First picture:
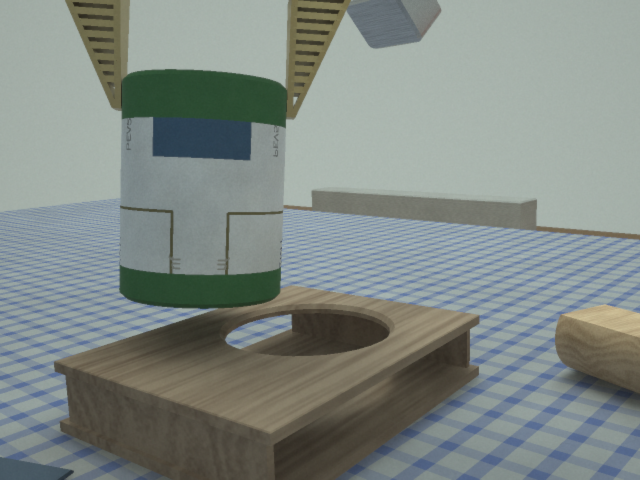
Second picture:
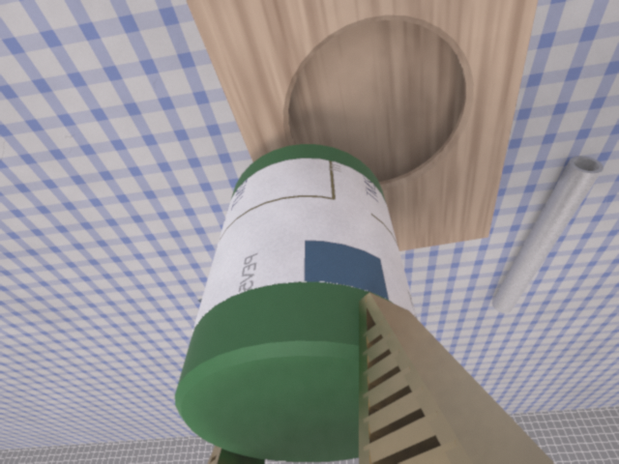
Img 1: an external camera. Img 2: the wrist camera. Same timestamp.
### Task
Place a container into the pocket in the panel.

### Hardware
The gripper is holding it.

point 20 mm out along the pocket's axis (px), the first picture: (305, 280)
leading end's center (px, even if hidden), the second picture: (308, 211)
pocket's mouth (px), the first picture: (307, 326)
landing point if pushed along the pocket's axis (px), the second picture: (307, 188)
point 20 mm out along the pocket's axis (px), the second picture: (384, 149)
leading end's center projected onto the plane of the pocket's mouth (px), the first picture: (203, 330)
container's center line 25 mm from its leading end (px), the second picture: (307, 251)
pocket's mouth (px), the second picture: (376, 120)
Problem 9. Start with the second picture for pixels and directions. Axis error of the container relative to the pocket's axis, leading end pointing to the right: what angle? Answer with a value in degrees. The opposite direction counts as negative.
0
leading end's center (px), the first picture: (201, 294)
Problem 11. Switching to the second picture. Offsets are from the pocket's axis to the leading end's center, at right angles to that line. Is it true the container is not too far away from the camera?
No
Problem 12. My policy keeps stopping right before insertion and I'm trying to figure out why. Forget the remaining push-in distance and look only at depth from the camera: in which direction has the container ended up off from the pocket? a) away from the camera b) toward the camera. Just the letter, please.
a
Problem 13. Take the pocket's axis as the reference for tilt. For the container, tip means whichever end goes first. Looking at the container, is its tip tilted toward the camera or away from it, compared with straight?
away
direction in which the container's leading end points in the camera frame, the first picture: [-0.04, 1.00, 0.09]
